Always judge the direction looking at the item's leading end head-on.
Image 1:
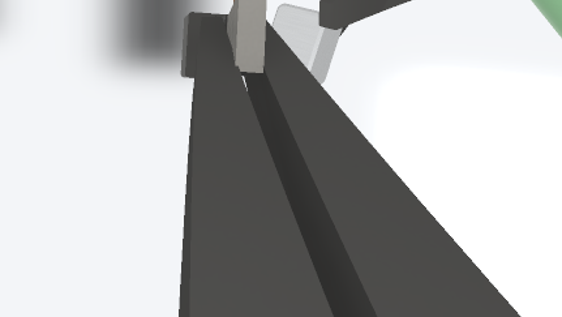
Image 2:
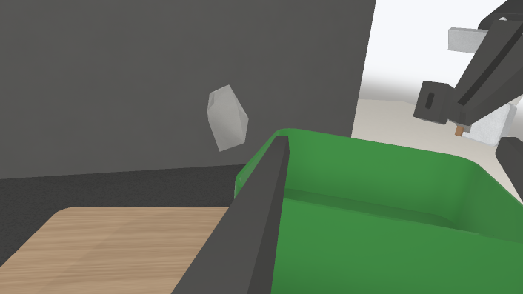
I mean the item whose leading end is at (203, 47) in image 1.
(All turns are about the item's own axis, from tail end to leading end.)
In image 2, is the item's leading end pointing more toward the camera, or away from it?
toward
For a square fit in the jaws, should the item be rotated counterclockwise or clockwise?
clockwise
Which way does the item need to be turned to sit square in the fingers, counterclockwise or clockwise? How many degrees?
4° clockwise
